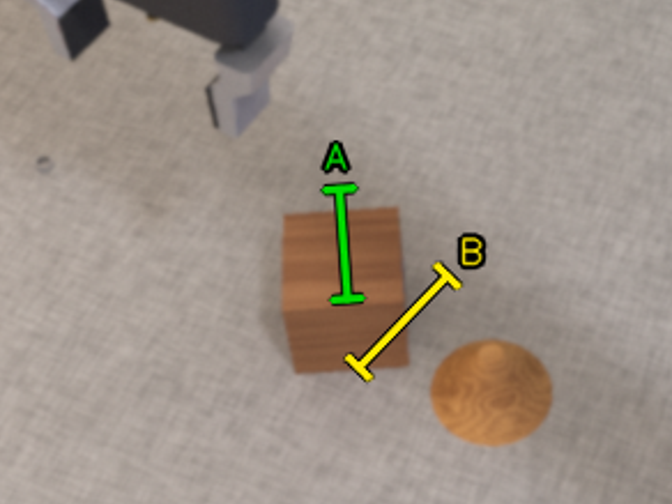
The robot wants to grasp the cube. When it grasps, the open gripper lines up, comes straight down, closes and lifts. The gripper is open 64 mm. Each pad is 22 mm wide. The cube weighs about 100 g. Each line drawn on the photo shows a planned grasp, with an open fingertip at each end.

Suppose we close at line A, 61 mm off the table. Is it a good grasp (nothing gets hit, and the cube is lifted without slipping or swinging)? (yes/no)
no
